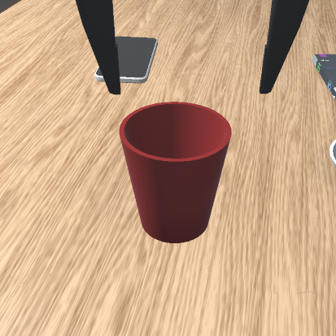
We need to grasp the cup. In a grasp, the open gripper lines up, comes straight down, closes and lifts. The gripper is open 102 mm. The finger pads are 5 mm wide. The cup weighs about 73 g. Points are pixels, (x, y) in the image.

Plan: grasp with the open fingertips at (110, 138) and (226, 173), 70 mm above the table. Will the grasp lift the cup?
Yes.
